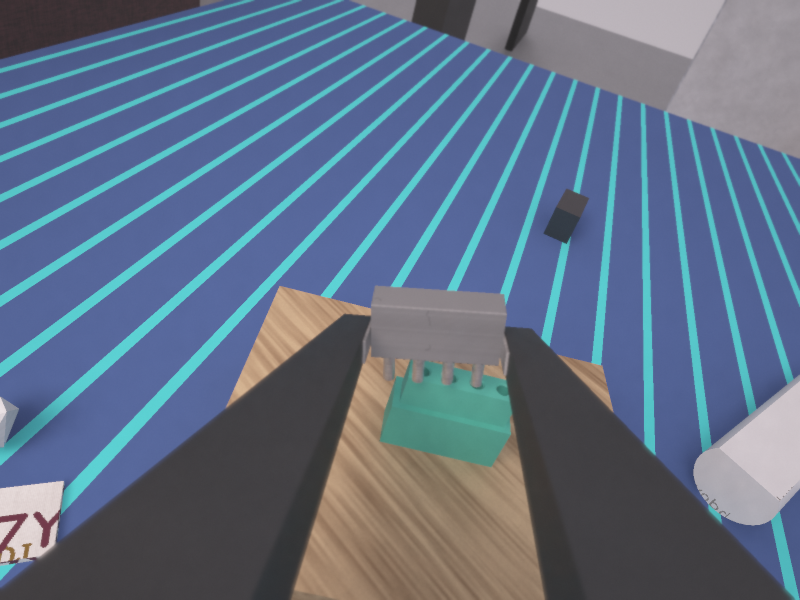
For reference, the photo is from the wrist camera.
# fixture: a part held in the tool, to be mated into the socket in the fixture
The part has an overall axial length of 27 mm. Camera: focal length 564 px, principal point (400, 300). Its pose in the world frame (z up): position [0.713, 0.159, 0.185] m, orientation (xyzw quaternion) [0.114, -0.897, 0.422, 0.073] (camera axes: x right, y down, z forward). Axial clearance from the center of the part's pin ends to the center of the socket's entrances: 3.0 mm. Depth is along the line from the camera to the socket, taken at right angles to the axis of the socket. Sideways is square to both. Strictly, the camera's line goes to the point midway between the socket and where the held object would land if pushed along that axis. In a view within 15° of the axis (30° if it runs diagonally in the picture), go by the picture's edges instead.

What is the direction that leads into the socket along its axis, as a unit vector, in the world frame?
[0.00, 0.00, -1.00]

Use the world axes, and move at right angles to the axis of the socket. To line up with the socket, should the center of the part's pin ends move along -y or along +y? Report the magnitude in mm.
-y, 6 mm

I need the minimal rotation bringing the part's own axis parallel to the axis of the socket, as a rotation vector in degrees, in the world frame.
[-4, -12, 0]

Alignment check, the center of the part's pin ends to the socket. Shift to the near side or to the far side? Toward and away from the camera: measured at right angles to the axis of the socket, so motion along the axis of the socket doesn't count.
Far side

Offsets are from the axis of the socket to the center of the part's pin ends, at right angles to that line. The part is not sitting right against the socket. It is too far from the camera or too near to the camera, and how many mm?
Too near to the camera, by 8 mm.

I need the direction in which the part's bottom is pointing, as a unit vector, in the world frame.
[-0.21, 0.07, -0.97]

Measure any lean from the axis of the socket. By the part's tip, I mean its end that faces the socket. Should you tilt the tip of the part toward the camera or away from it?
away

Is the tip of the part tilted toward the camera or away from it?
toward

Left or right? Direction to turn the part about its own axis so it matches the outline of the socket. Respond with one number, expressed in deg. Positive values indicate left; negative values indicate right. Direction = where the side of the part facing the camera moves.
1

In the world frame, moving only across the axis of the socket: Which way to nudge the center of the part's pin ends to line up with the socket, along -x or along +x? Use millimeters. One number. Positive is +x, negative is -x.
-10

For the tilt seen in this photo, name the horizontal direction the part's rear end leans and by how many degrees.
Left, 13°

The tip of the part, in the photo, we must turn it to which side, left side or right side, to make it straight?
left
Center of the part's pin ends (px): (432, 380)
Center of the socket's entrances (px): (463, 379)
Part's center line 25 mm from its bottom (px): (438, 306)
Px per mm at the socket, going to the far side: 2.4
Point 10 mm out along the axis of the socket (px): (474, 356)
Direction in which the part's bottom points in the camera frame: [-0.03, 0.82, 0.57]
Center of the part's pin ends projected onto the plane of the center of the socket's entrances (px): (429, 387)
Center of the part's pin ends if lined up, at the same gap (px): (466, 373)
